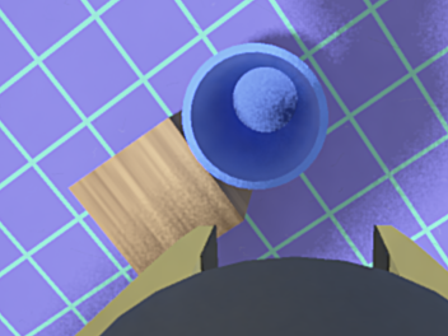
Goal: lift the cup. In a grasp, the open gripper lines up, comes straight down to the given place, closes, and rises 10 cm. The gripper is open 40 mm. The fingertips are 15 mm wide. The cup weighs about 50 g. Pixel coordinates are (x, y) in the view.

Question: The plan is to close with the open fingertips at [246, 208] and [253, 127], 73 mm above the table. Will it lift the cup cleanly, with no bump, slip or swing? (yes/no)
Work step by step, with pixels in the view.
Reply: Way in: clear.
The fingers overlap it by 16 mm from their tips.
Width at the pads: 5 mm
Once gripped, the pads press on it head-on.
Weight: about 50 g
Center of mass: [261, 107], 29 mm horizontally from the middle of where it's gripped
The pads can hold that.
Answer: yes
